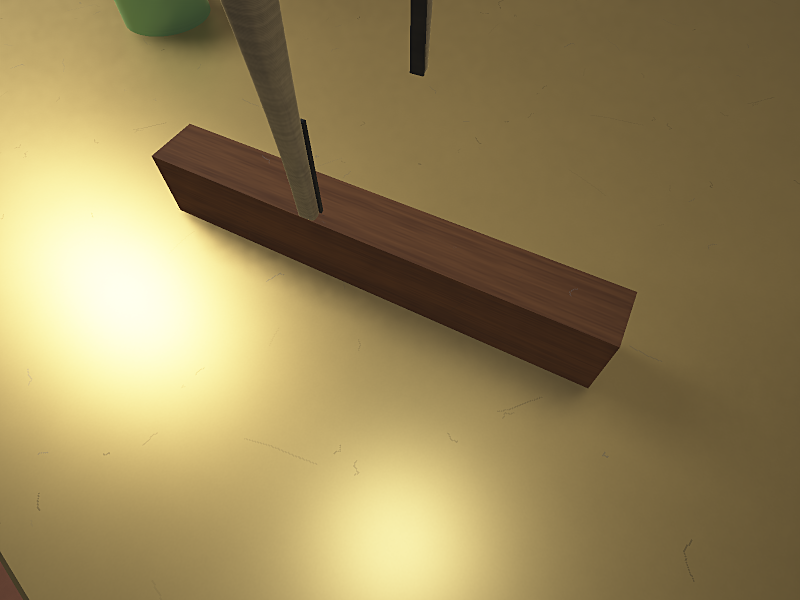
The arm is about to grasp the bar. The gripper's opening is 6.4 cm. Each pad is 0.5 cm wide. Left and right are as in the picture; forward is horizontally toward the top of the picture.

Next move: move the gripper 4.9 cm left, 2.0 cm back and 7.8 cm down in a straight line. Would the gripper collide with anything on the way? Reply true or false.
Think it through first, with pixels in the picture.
Path of the gripper's tip: (371, 134) to (258, 330)
Height above the table: 7.1 cm to -0.8 cm
After 4.9 cm, a finger hits the bar at (342, 189).
Answer: true
